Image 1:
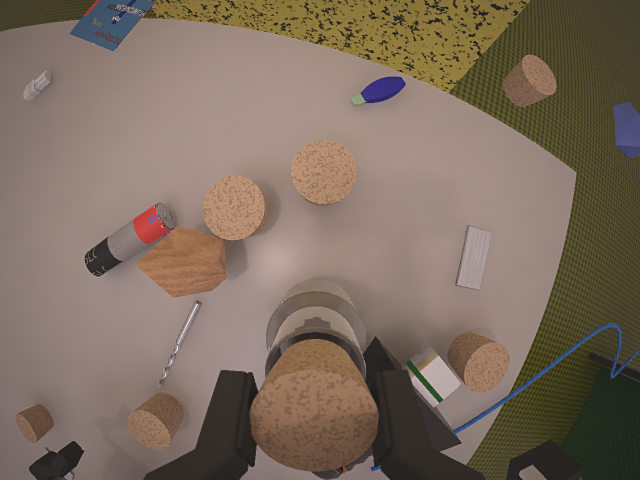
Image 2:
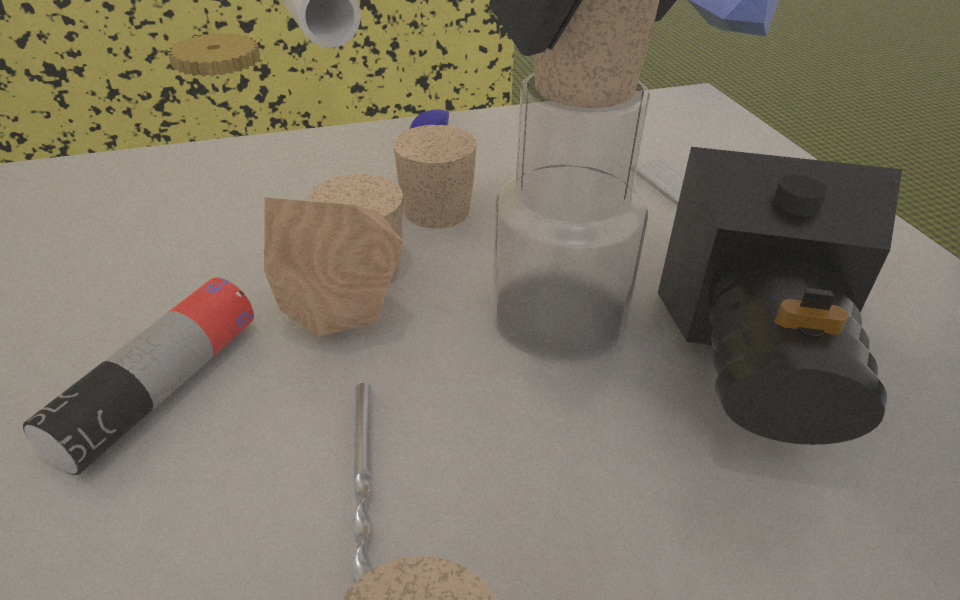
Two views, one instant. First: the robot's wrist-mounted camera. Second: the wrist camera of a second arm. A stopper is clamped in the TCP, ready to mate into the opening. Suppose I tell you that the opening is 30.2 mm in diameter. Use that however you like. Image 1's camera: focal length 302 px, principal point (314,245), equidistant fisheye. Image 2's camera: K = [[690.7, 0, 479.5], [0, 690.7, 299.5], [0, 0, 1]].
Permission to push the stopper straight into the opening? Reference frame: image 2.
Yes. It's lined up and straight, so push it straight in.
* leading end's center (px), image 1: (315,375)
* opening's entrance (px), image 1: (315,375)
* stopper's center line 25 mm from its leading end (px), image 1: (314,416)
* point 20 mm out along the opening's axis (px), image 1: (315,406)
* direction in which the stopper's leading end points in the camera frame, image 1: [0.01, -0.02, 1.00]
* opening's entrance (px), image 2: (585,87)
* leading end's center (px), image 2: (584,87)
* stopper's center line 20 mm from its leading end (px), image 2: (593,6)
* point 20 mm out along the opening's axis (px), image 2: (594,7)
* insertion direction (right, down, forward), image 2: [-0.02, 0.77, 0.63]
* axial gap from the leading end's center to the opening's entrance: 0.2 mm
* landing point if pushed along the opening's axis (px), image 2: (584,87)
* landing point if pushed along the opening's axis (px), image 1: (315,375)
